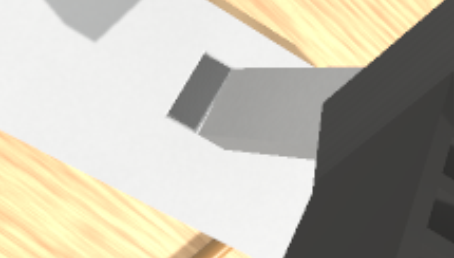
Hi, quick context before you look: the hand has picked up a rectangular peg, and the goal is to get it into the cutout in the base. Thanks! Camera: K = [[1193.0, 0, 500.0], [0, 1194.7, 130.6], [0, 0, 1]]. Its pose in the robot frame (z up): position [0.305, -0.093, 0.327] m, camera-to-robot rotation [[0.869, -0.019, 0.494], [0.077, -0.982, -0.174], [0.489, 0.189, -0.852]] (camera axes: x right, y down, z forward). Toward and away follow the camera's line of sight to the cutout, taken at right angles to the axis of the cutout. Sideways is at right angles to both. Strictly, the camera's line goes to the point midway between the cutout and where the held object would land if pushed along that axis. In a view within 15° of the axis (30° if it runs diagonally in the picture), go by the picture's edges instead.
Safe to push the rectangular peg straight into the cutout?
No. Tilt the rectangular peg's rear end 11° down in the image and 2° towards the camera, pivoting on its tip. Then push it straight in.

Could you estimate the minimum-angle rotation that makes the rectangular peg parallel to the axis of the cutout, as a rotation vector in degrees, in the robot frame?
[9, -8, 0]

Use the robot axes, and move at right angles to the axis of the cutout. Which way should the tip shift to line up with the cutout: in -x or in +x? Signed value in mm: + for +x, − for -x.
0.0

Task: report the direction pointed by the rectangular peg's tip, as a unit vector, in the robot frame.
[-0.14, -0.15, -0.98]
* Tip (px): [228, 109]
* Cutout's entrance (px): [199, 92]
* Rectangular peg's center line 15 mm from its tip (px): [286, 111]
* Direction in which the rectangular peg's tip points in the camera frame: [-0.61, -0.04, 0.79]
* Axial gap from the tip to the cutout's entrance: 12.5 mm
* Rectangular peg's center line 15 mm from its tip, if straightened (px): [268, 132]
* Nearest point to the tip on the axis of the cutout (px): [228, 108]
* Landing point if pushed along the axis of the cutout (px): [199, 92]
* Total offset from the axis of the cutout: 0.0 mm
